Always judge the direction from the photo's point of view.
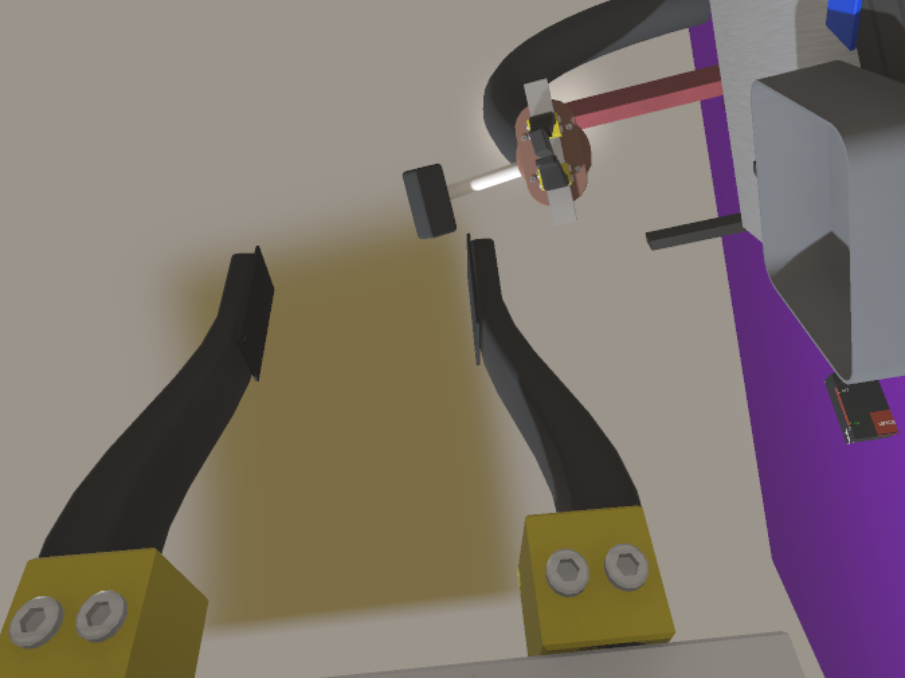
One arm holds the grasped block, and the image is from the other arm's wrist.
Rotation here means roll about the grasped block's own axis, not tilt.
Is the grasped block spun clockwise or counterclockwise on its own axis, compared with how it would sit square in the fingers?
Counterclockwise
